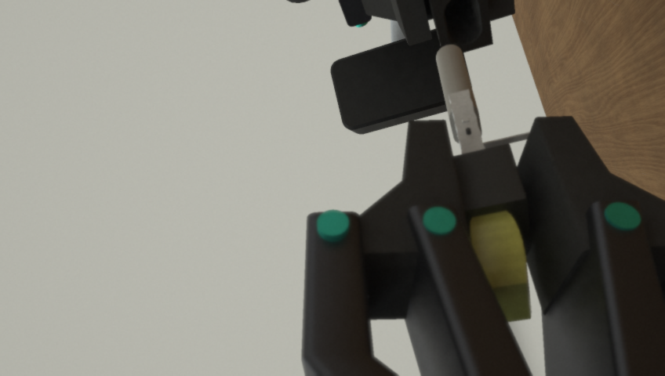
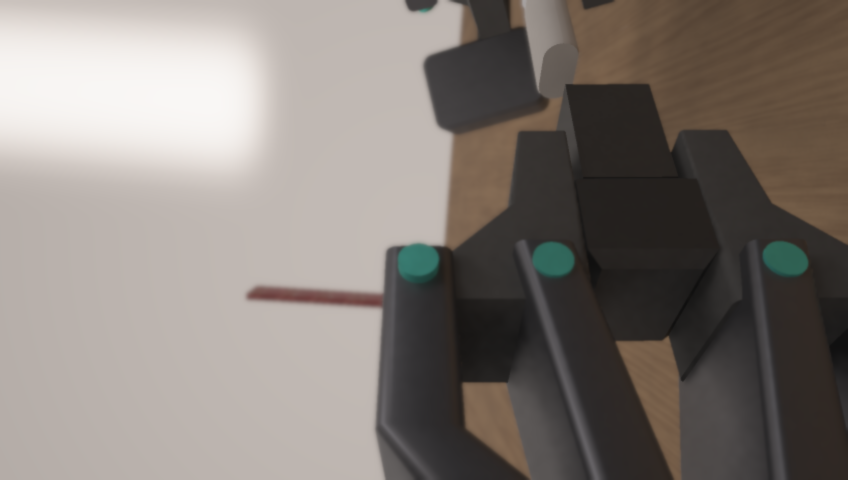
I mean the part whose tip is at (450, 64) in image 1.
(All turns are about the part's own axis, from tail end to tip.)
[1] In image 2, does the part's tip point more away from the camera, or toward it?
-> Toward
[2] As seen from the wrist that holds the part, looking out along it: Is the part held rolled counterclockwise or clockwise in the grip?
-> Counterclockwise
